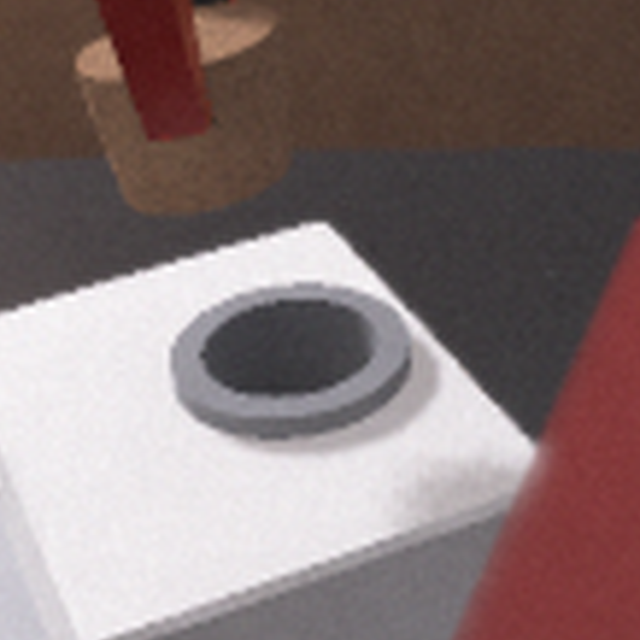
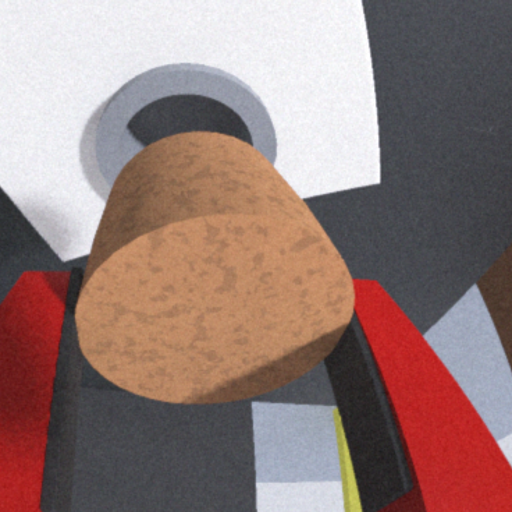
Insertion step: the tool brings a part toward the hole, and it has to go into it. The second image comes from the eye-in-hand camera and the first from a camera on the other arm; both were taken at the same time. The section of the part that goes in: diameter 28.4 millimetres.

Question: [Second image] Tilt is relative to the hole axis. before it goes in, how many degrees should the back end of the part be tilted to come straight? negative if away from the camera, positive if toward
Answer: -6.0°
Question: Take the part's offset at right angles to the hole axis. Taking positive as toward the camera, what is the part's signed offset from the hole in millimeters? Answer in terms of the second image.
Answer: +9.4 mm
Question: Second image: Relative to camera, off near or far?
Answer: Near
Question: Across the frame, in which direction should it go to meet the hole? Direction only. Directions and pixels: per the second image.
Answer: left
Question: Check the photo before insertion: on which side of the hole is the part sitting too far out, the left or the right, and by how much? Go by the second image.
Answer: The right, 1.2 mm
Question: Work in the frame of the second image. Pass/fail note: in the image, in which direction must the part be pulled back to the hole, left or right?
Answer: Left
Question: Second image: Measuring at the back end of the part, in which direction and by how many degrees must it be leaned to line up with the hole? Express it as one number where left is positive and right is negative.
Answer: +4.0°
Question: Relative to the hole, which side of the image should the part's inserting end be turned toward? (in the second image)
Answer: Right
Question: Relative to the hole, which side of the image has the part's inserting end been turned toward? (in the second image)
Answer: Left
